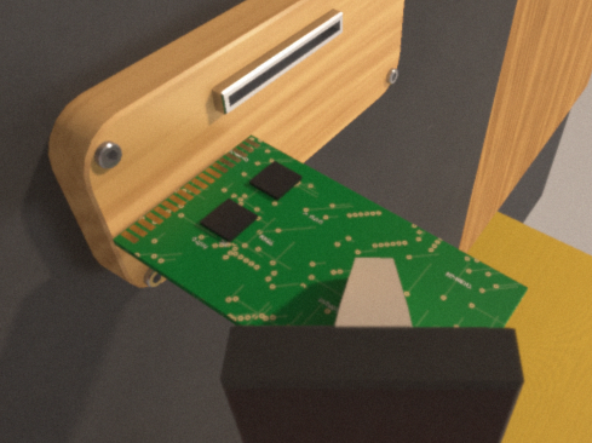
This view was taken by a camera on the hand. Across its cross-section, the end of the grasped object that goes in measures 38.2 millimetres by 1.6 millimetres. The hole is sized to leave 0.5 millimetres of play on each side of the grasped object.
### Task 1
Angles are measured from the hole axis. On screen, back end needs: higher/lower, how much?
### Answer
Higher, 2°

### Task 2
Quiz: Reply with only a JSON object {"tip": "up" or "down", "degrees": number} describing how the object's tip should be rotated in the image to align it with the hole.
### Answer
{"tip": "down", "degrees": 2}

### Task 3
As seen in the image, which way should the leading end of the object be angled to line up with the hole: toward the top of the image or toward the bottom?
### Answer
bottom

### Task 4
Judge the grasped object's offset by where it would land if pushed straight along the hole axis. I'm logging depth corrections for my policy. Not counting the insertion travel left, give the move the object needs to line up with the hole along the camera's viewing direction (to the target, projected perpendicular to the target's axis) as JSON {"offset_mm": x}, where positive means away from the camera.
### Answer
{"offset_mm": 16.4}

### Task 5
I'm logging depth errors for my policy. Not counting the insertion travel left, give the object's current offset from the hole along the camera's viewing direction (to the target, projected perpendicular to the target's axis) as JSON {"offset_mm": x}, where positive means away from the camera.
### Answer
{"offset_mm": -16.4}

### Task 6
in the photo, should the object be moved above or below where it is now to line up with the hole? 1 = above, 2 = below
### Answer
1

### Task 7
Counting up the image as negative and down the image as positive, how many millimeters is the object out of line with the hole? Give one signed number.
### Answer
+32.9 mm

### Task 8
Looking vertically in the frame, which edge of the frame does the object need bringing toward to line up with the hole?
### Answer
The top edge

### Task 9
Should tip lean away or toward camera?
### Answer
away

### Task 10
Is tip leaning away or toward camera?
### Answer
toward

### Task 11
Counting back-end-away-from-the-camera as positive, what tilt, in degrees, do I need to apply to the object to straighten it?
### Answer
-2 degrees
